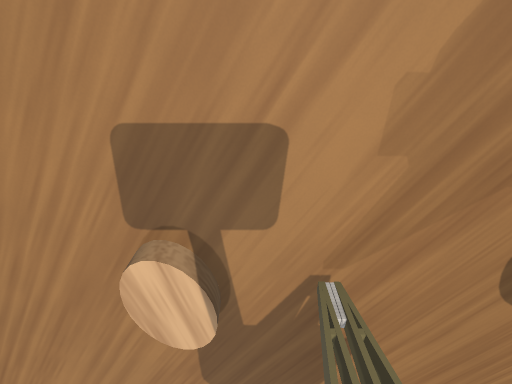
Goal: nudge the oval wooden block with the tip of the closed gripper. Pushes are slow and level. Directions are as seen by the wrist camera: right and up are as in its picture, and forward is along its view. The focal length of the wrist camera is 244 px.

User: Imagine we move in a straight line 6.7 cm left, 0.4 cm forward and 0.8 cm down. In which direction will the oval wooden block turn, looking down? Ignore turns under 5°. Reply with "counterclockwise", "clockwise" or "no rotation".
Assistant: no rotation
